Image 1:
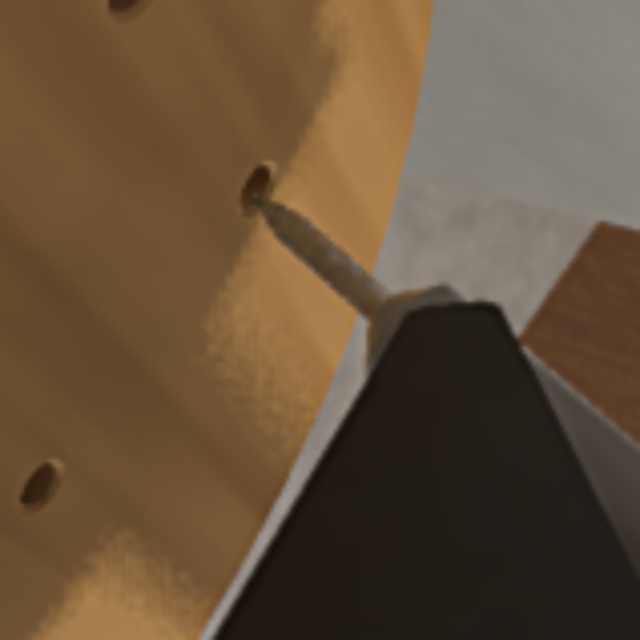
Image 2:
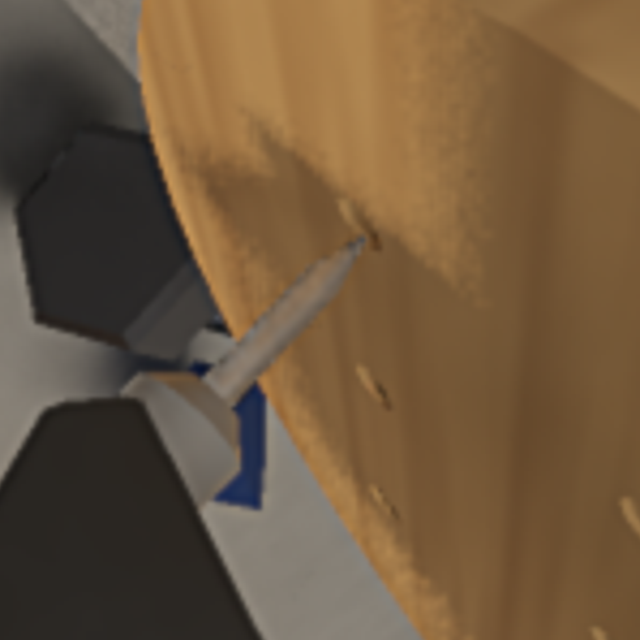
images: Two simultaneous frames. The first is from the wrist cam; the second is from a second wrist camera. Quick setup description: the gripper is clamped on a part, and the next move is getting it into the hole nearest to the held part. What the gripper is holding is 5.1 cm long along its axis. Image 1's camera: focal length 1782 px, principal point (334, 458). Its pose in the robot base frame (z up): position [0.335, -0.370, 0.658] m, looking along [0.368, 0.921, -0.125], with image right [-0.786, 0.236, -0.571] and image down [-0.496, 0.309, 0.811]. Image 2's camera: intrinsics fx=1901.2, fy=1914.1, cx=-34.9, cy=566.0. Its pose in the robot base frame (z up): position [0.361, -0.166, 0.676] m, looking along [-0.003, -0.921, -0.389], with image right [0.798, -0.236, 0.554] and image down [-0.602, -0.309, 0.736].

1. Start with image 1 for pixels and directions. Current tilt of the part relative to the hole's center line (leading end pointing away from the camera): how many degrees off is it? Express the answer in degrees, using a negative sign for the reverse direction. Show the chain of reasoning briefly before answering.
If it were straight, the part would be seen about 62° from end-on
It's seen about 60° from end-on
Its rear end leans 62 - 60 = 2° nearer to the camera, so its leading end points further from the camera
Answer: 2
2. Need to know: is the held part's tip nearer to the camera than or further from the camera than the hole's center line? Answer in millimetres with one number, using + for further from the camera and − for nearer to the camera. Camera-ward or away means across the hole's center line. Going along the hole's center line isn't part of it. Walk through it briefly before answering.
Image 1: leading end at (253, 195), hole at (258, 189)
Image 2: leading end at (364, 236), hole at (359, 223)
Let g be the gap along the axis, d the offset away from image 1's camera, and s the offset downward in image 1
s ≈ 0.5 mm
In image 1 it looks -0.1 mm out along the axis: 0.88 g + 0.47 d = -0.1
In image 2 it looks 0.2 mm out along the axis: 0.97 g - 0.2 d - 0.16 s = 0.2
Solving: g = 0.2 mm, d = -0.5 mm
Answer: -0.5
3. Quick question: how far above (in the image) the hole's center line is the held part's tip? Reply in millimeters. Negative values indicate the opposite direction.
-0.5
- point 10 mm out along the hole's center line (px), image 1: (378, 257)
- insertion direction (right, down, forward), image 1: [-0.79, -0.50, 0.37]
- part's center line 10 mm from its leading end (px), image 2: (248, 359)
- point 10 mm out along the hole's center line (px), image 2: (222, 327)
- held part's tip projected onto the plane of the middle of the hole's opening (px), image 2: (366, 234)
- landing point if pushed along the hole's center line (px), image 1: (251, 194)
